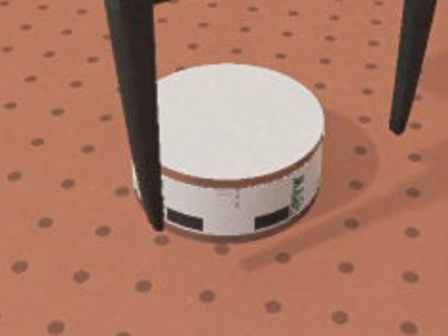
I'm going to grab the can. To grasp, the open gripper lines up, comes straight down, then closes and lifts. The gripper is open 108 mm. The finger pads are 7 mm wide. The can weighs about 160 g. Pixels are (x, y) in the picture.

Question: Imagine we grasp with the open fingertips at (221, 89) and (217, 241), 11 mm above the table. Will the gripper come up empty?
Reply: No
